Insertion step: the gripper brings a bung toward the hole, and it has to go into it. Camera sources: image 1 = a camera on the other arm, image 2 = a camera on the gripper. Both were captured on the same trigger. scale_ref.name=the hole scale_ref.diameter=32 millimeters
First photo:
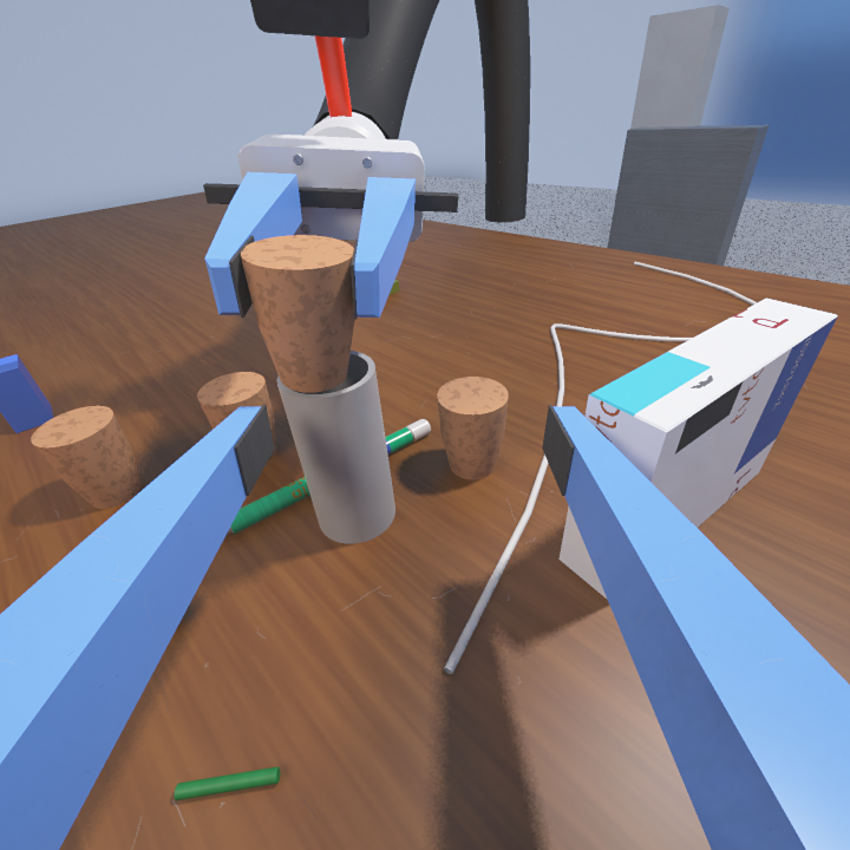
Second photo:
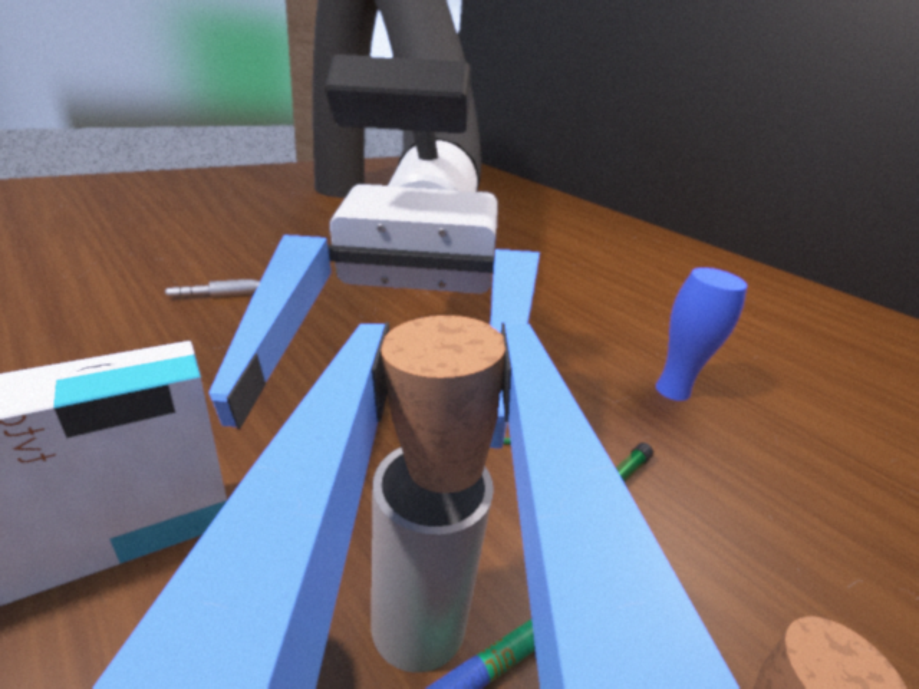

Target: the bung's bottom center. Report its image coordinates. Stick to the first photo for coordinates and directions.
(314, 374)

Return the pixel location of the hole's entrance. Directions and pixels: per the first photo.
(326, 371)

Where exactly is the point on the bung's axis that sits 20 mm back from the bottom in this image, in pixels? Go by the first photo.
(307, 323)

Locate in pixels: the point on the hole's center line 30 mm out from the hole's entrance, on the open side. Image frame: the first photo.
(309, 294)

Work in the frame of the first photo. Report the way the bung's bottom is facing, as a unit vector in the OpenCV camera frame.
[-0.05, 0.79, 0.61]

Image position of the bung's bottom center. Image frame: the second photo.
(446, 464)

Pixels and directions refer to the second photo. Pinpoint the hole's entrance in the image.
(433, 483)

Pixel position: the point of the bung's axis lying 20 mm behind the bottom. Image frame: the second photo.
(445, 413)

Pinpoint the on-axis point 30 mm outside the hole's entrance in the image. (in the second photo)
(442, 407)

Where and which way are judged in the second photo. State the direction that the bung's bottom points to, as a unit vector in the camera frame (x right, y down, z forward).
[0.00, 0.87, 0.49]

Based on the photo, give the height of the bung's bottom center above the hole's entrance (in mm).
3 mm

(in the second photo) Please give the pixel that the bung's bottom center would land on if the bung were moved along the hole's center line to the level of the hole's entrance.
(445, 470)

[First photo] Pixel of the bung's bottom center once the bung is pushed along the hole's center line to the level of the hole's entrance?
(315, 380)

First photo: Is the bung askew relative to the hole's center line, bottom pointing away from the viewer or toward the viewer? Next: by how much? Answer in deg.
away, 4°

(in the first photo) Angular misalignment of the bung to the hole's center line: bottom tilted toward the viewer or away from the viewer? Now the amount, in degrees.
away, 4°

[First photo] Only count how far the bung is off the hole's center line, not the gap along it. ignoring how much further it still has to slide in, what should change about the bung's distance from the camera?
make it farther

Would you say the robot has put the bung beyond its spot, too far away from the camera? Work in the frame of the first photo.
No
